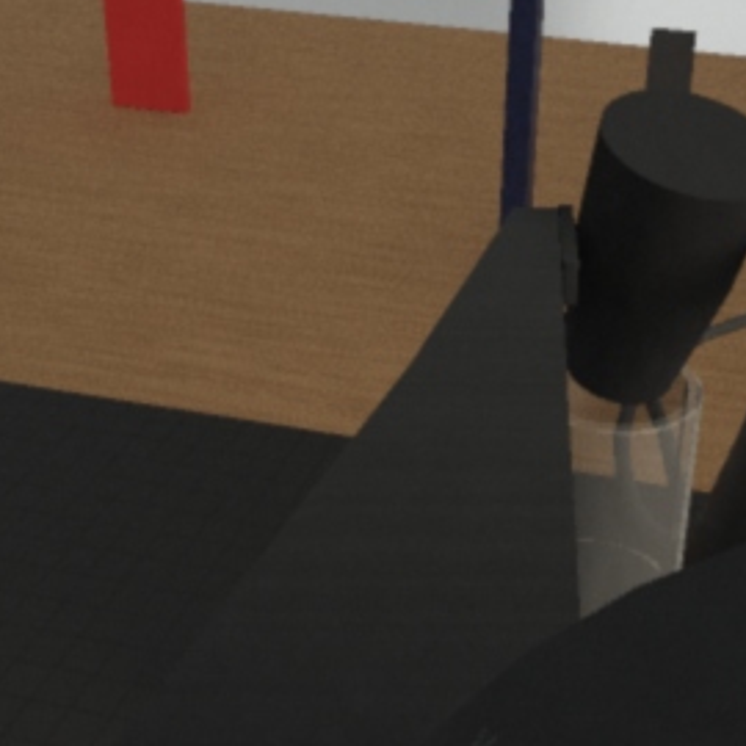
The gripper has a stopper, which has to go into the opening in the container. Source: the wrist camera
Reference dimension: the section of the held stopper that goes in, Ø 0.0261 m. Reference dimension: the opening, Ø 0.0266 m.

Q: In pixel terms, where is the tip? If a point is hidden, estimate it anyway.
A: (617, 360)

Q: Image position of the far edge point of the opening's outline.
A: (615, 344)

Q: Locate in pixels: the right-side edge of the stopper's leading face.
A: (674, 373)

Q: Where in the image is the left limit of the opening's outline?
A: (536, 373)

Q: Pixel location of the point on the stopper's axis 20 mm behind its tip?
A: (648, 272)

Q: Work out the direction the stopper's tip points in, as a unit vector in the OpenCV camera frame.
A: [-0.20, 0.79, 0.59]

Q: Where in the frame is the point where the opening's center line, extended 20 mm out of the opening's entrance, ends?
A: (621, 277)

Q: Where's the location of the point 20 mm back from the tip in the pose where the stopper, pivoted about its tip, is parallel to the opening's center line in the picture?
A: (628, 253)

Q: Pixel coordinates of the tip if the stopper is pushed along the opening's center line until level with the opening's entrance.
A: (614, 392)

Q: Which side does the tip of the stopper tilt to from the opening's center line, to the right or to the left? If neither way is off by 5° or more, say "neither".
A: left

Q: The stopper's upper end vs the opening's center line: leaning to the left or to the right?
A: right

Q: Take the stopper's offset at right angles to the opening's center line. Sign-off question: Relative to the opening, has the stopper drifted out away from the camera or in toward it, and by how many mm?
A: In toward the camera, 3.5 mm

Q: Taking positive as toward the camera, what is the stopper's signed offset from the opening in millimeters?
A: +3.5 mm

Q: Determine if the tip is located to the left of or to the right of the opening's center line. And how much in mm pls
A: 0.7 mm right

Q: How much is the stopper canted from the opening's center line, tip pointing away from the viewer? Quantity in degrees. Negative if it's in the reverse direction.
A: 14

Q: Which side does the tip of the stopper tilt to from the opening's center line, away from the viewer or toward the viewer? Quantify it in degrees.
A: 14° away

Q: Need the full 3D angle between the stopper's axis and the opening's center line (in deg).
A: 17
